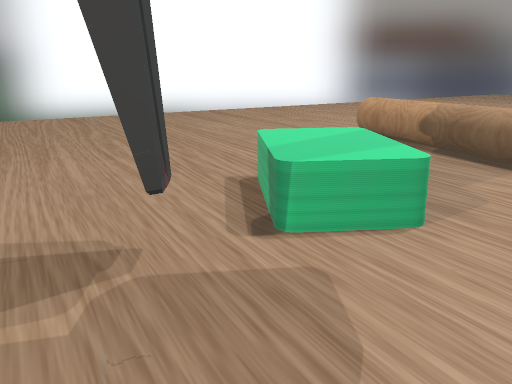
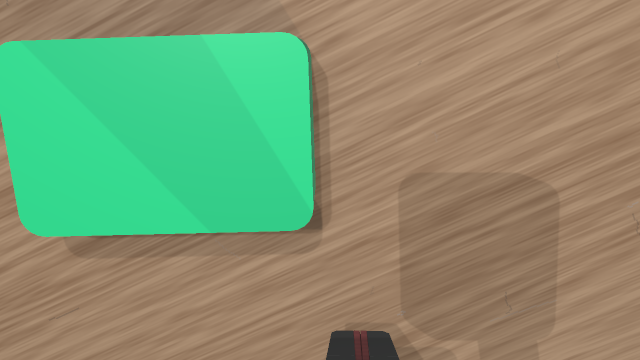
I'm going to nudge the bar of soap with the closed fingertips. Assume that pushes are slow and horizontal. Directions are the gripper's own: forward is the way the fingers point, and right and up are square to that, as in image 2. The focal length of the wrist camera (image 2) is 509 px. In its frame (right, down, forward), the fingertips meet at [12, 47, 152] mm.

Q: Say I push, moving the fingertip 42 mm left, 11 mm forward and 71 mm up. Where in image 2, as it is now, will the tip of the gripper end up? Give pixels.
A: [209, 93]

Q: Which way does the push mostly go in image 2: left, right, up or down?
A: up

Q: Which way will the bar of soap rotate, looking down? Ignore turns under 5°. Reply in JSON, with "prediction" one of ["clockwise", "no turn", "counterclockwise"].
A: {"prediction": "counterclockwise"}
